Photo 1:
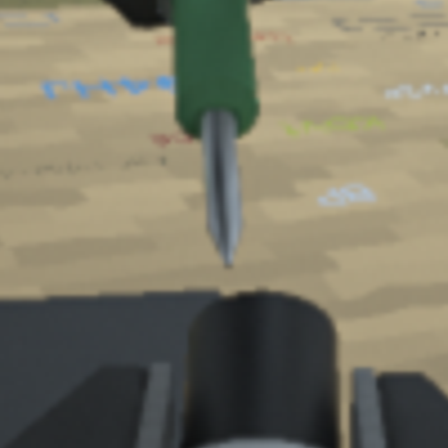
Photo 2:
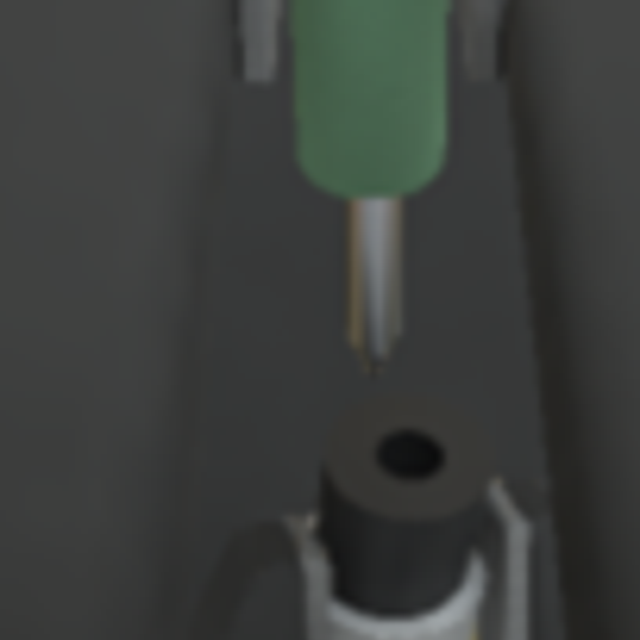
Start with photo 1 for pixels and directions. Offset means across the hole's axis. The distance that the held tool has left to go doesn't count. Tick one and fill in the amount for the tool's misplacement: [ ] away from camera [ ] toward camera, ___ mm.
Away from camera, 2 mm
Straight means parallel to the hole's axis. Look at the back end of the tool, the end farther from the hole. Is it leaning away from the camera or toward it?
Away
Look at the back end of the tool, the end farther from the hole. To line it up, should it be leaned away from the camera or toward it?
Toward it
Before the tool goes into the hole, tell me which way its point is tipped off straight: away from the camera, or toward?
Toward
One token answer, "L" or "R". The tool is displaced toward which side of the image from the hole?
L
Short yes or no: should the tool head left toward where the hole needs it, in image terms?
No
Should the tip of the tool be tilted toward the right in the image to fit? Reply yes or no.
no
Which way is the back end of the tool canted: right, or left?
It's canted left.
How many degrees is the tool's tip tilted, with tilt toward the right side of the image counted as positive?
5°
